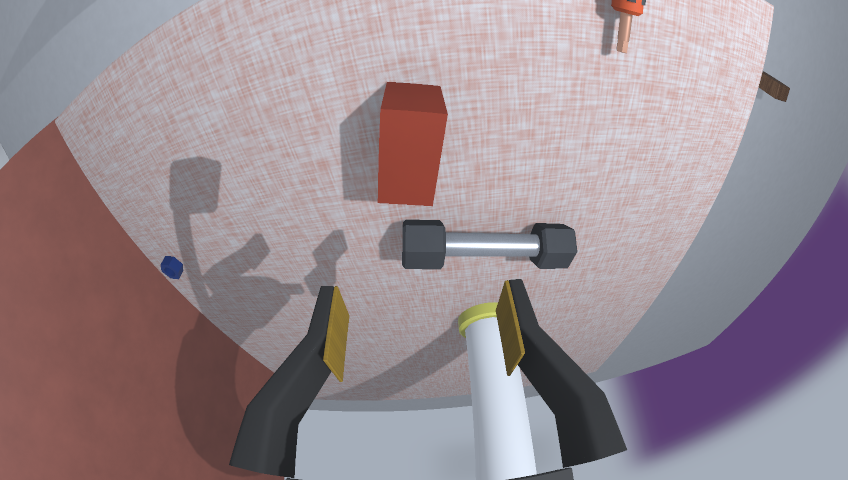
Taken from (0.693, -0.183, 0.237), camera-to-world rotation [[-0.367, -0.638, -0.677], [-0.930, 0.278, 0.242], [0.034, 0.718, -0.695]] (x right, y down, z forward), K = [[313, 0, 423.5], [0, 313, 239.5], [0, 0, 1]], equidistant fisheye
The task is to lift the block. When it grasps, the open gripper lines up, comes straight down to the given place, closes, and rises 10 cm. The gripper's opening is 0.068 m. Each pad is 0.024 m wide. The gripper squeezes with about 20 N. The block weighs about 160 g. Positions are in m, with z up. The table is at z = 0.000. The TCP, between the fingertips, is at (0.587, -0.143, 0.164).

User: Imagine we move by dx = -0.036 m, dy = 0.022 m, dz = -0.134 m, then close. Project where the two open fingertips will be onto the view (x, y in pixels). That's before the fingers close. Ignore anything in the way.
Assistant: (367, 191) and (449, 188)

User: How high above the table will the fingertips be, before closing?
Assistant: 0.030 m

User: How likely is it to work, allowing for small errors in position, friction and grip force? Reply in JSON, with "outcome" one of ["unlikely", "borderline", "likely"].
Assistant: {"outcome": "likely"}

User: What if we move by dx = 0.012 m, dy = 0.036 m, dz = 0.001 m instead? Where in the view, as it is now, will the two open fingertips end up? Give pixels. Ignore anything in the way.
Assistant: (267, 303) and (412, 303)

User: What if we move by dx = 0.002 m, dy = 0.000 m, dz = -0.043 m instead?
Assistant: (353, 230) and (483, 226)
